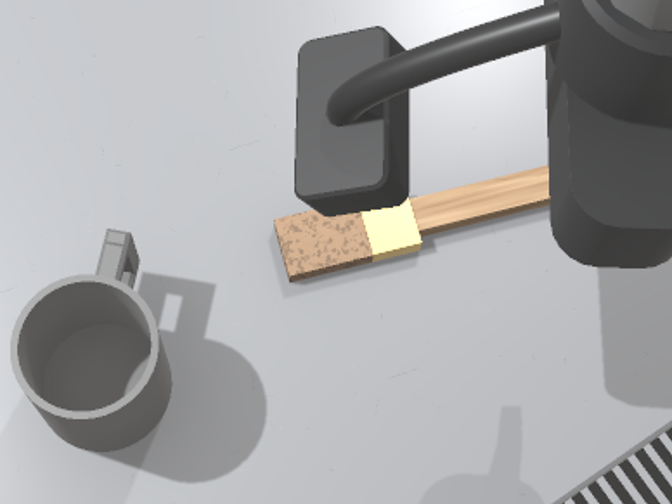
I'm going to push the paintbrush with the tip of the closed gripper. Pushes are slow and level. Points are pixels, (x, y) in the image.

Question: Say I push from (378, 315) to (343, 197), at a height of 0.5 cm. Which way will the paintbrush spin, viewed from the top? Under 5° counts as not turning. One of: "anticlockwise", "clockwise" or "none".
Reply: clockwise
